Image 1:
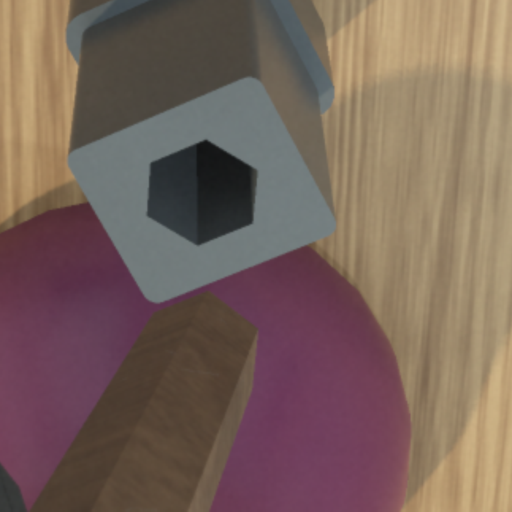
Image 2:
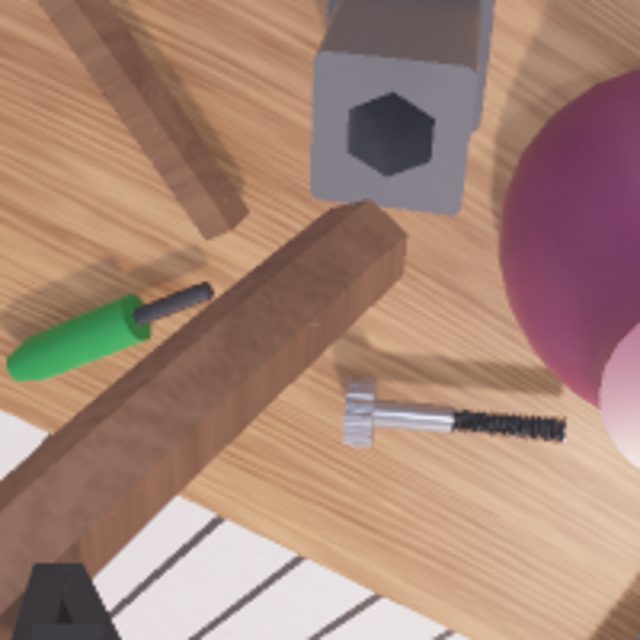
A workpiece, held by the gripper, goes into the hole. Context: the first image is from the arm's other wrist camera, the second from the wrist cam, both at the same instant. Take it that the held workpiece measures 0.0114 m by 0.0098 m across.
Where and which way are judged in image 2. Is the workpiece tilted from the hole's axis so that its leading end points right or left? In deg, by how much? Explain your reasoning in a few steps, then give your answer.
Leading end at (366, 242)
50 mm back along its center line: (82, 495)
If it were straight, that would be at (293, 570)
The difference has a component of 226.4 px left
At about 12.08 px/mm, that's 226.4 / 12.08 = 18.7 mm
Its rear end leans asin(18.7 / 50) = 22° that way, so its leading end points right
Answer: 22° right

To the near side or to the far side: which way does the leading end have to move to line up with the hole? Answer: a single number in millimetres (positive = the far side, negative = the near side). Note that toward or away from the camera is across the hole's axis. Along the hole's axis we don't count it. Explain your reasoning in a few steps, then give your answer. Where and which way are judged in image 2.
Image 2: leading end at (366, 242), hole at (390, 135)
Image 1: leading end at (202, 350), hole at (201, 193)
Let g be the gap along the axis, d the offset away from image 2's camera, and s the offset to the right in image 2
s ≈ 0.0 mm
In image 2 it looks 12.6 mm out along the axis: 0.45 g + 0.89 d = 12.6
In image 1 it looks -0.1 mm across the axis (right is positive): -0.95 d + 0.31 s = -0.1
Solving: g = 27.8 mm, d = 0.1 mm
Answer: -0.1
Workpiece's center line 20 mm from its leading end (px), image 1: (171, 415)
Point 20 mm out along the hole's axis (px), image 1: (203, 302)
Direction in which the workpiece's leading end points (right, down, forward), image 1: [0.22, -0.03, 0.97]
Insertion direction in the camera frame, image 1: [0.08, -0.38, 0.92]
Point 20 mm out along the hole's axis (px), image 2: (374, 207)
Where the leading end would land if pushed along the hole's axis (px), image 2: (390, 136)
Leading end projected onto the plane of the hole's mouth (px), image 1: (200, 193)

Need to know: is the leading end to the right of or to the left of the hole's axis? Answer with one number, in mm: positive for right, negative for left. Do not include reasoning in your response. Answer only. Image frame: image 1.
-0.1
